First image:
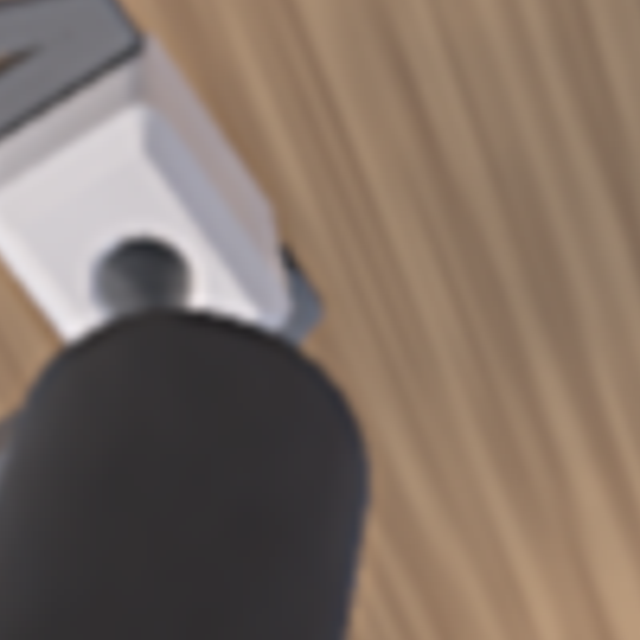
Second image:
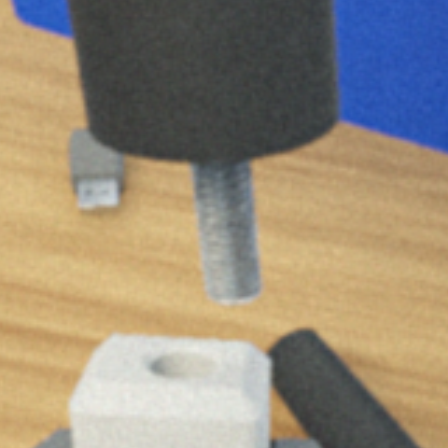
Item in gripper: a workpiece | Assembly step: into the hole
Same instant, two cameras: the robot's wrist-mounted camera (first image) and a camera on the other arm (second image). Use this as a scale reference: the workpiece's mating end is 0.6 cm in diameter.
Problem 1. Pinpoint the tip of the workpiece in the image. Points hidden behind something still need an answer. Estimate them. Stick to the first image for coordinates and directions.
[220, 362]
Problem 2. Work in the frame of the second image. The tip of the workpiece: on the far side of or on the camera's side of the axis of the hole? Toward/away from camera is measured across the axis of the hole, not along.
far side
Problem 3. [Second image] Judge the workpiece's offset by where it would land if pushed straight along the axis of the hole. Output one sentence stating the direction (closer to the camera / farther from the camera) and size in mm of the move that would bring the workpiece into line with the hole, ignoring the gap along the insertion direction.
Move it 2 mm closer to the camera.
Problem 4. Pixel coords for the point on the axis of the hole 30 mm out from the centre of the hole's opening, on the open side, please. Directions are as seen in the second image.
[171, 53]
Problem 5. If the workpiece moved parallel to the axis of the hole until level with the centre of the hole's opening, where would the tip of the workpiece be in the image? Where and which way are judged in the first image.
[215, 324]
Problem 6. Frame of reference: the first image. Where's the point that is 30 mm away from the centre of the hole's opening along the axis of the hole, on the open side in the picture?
[160, 465]
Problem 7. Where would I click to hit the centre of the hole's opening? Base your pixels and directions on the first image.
[147, 285]
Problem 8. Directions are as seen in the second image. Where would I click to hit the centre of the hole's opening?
[183, 361]
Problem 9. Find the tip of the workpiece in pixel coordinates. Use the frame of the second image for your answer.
[234, 291]
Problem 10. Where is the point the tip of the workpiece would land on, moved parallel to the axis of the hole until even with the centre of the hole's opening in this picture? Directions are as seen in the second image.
[234, 354]
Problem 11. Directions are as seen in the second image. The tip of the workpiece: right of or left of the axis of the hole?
right
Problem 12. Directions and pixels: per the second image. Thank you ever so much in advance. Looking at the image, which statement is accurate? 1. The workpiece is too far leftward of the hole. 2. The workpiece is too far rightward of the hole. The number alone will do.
2
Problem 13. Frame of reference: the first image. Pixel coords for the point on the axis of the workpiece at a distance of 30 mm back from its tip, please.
[172, 561]
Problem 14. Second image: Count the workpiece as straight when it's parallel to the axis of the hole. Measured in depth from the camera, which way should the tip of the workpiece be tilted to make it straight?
Toward the camera
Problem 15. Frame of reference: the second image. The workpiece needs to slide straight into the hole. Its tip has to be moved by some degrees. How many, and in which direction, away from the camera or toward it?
6.5 degrees, toward the camera.
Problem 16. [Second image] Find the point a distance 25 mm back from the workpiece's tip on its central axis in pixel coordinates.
[206, 34]
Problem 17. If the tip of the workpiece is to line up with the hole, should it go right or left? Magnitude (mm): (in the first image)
left, 5 mm
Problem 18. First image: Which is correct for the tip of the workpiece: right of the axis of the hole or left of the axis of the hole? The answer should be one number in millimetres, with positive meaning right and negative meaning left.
5
